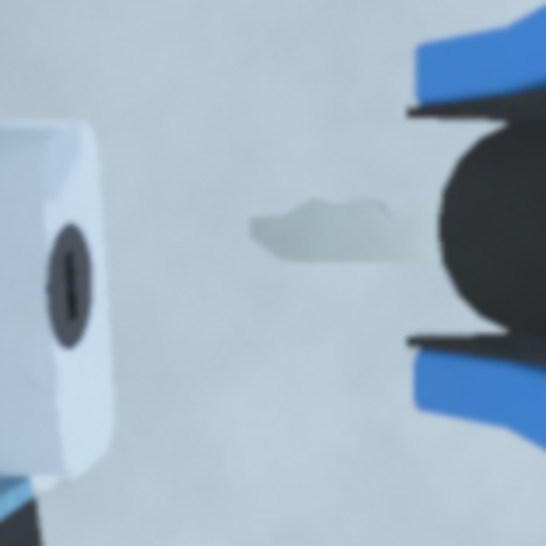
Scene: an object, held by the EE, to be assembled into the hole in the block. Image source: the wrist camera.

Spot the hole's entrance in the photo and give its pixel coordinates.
x=70, y=286
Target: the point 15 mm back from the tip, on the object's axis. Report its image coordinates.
x=408, y=227
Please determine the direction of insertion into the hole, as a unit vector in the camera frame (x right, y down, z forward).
[-0.99, 0.00, 0.17]
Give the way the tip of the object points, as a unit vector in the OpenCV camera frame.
[-0.99, 0.00, 0.17]
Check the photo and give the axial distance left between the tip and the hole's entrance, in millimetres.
19.3 mm
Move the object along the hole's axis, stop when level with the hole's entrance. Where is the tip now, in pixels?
x=62, y=226
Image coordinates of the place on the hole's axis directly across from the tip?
x=259, y=287
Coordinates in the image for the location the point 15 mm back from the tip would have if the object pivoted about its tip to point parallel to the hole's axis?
x=408, y=227
